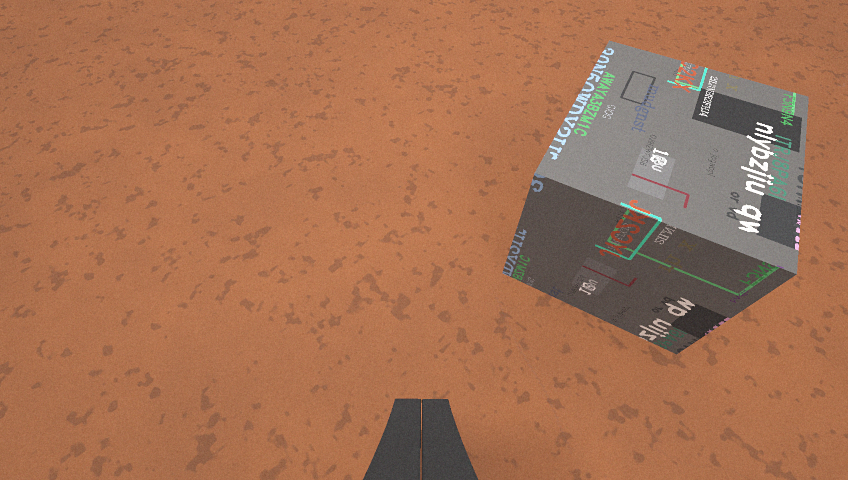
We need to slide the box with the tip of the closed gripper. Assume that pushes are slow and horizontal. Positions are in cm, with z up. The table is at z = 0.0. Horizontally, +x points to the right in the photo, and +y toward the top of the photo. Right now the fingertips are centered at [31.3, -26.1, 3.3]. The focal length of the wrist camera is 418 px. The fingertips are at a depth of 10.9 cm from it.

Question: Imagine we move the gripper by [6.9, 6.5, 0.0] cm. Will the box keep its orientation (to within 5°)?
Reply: Yes.

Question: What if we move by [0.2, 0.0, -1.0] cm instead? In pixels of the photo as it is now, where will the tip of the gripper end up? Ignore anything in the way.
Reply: [427, 413]

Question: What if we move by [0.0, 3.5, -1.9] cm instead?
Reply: [421, 311]
